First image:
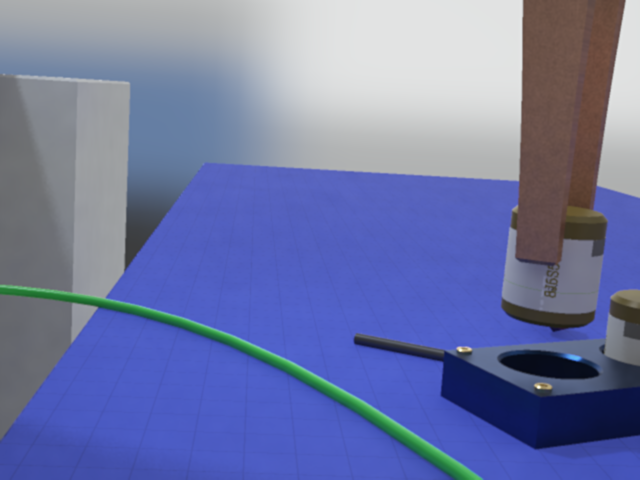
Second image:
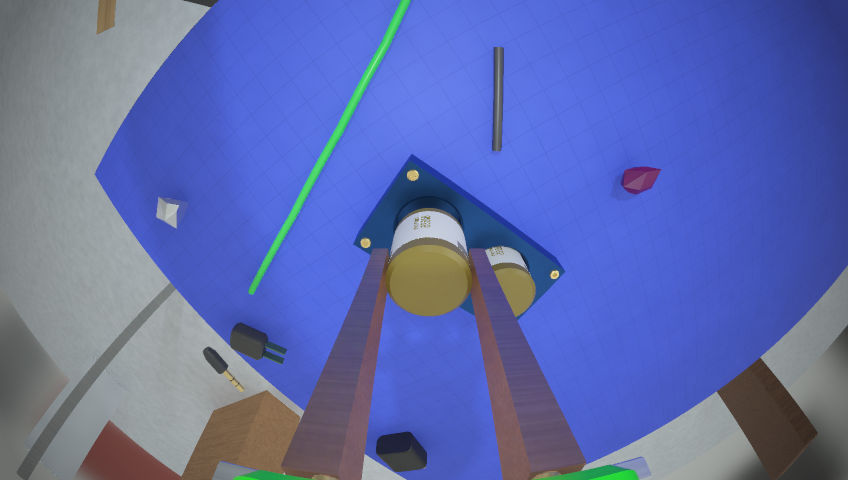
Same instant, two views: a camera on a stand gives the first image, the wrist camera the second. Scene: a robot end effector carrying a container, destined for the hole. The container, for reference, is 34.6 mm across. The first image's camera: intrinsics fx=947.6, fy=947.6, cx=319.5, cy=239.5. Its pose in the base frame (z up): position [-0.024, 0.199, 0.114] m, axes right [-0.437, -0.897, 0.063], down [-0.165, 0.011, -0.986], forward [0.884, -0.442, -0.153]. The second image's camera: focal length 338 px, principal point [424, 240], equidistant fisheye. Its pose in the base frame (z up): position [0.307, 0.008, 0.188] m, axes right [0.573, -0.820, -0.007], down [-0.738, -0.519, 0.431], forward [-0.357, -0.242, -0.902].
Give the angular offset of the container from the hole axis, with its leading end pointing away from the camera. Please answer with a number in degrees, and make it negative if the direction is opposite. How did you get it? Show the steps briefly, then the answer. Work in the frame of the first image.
If it were straight, the container would be seen about 78° from end-on
It's seen about 77° from end-on
Its tail end leans 78 - 77 = 1° towards the camera, so its leading end points away from the camera
Answer: 1
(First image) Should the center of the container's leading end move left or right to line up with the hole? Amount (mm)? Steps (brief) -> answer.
Leading end at [546, 317], hole at [549, 363]
Gap along the axis ≈ 17.6 mm
Pushed straight in, it lands at [541, 362]
Its miss has a component of 7.8 px left
Scale that way ≈ 2.73 px/mm
Offset = 7.8 / 2.73 = 2.9 mm
Answer: 2.9 mm right
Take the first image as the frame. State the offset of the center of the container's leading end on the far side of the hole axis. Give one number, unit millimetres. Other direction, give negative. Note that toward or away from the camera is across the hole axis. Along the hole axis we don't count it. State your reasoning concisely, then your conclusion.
The first image: leading end at [546, 317], hole at [549, 363]
The second image: leading end at [429, 238], hole at [428, 229]
Let g be the gap along the axis, d the offset away from the first image's camera, and s the offset to the right in the first image
s ≈ -2.8 mm
In the first image it looks 17.2 mm out along the axis: 0.97 g + 0.26 d = 17.2
In the second image it looks 0.2 mm across the axis (right is positive): 0.97 d + 0.23 s = 0.2
Solving: g = 17.5 mm, d = 0.9 mm
Answer: 0.9
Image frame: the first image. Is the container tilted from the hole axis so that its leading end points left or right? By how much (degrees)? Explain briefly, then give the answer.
Leading end at [546, 317]
10 mm back along its center line: [549, 291]
If it were straight, that would be at [549, 291]
The difference has a component of 0.6 px right
At about 2.75 px/mm, that's 0.6 / 2.75 = 0.2 mm
Its tail end leans asin(0.2 / 10) = 1° that way, so its leading end points left
Answer: 1 deg left
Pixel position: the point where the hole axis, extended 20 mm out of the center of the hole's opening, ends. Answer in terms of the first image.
[554, 312]
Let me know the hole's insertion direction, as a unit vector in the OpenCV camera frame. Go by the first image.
[-0.06, 0.99, 0.15]
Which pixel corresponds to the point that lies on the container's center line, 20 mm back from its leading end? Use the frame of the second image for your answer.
[428, 259]
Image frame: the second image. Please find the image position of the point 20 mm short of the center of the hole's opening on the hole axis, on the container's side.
[428, 246]
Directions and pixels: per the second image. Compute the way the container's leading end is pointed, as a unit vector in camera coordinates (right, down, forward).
[0.02, -0.45, 0.89]
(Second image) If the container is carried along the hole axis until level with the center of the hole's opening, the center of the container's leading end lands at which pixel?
[428, 225]
